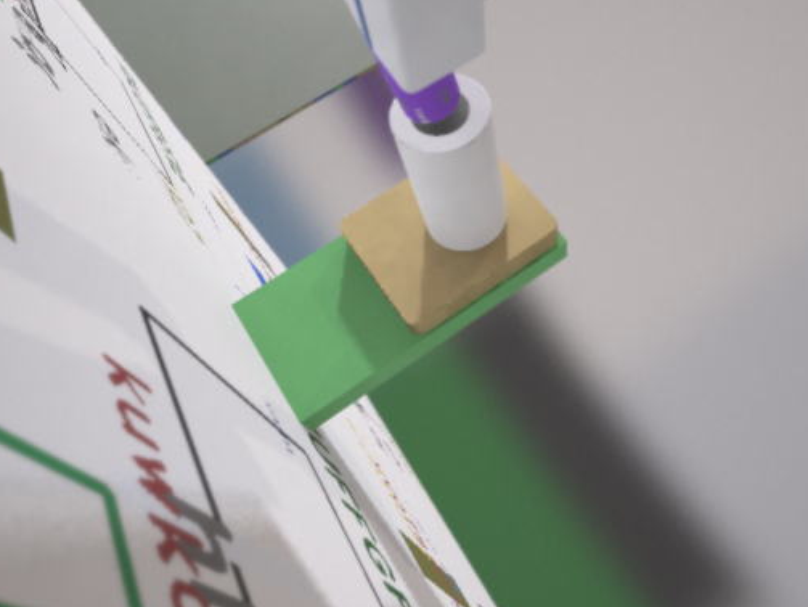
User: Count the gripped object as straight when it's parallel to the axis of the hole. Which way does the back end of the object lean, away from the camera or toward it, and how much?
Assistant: Toward the camera, 4 degrees.

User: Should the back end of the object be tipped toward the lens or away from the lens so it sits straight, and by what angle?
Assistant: Away from the lens, 4°

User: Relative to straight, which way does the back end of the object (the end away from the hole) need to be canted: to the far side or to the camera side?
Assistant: Far side

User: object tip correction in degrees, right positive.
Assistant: -6

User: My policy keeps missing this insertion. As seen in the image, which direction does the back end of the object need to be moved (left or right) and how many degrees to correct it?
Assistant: Right, 6 degrees

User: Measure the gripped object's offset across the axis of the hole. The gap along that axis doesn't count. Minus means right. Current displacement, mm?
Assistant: 1 mm
